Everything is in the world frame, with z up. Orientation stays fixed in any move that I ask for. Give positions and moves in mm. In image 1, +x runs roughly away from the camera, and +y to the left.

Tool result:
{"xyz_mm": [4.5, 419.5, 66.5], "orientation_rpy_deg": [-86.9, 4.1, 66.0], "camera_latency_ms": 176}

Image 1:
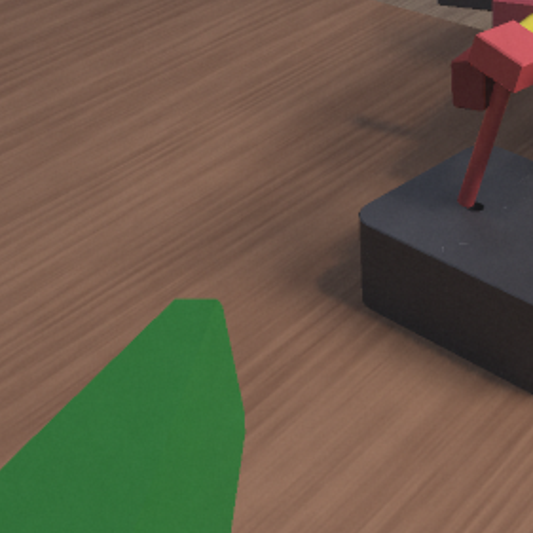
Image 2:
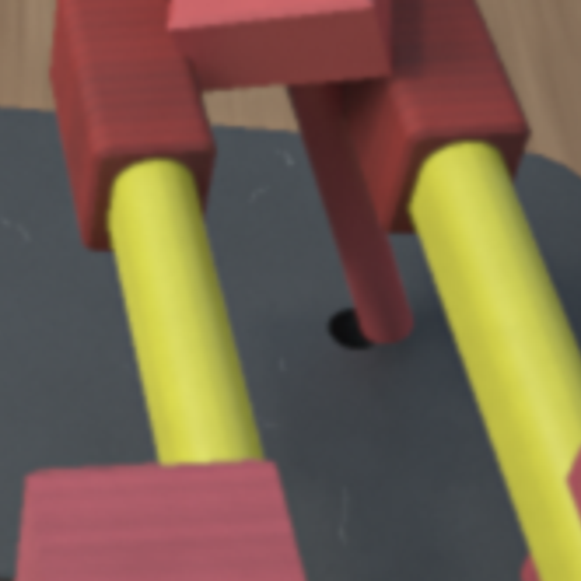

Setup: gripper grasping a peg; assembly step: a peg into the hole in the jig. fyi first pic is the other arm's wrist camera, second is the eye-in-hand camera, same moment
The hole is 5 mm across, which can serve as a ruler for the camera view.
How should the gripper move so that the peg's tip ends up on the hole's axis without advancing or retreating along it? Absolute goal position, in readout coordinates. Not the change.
[3.1, 416.9, 66.5]
